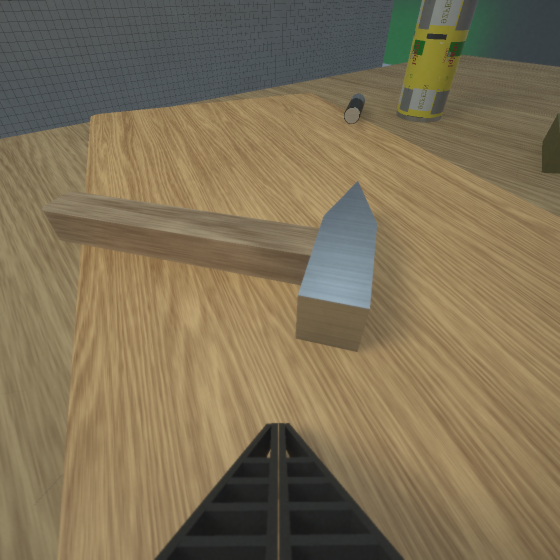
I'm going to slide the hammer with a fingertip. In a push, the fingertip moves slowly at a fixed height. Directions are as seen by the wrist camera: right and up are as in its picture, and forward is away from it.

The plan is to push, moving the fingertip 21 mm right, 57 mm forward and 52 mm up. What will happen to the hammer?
It slides along with almost no turn.

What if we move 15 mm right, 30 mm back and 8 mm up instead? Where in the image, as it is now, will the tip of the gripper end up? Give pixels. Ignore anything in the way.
(337, 457)

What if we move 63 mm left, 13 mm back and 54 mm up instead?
(64, 270)

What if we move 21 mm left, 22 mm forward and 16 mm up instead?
(226, 368)
